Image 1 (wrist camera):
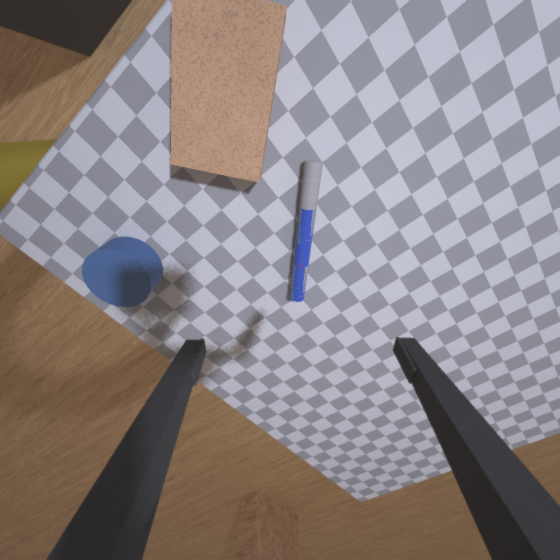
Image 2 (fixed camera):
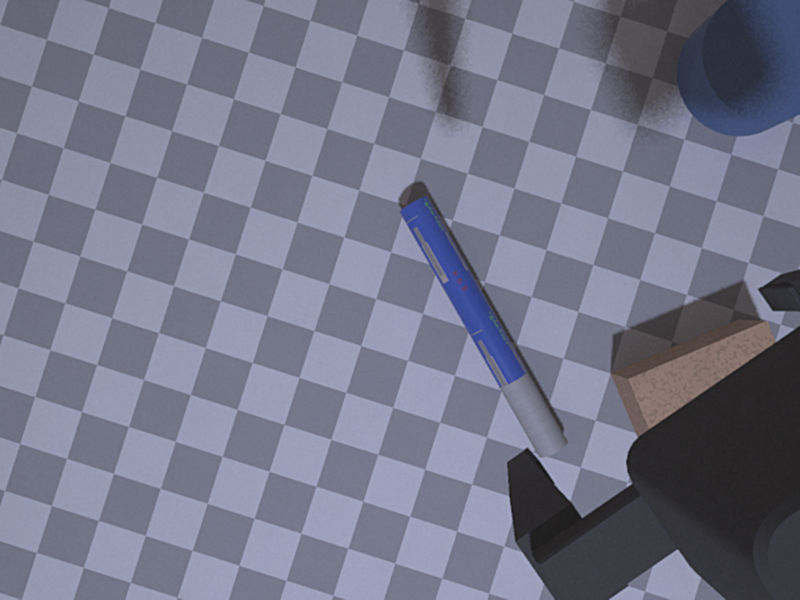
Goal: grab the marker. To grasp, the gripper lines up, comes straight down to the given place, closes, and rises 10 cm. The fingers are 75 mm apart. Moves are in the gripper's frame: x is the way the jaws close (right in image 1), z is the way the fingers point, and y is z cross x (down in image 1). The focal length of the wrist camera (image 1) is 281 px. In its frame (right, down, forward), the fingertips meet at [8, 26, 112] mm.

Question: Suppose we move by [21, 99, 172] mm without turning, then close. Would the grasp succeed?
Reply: No

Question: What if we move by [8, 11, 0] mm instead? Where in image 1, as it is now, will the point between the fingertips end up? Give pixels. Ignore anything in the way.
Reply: [318, 364]

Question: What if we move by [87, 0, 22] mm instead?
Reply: [483, 310]

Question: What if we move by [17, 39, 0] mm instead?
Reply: [334, 406]

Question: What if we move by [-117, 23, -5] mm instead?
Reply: [23, 396]
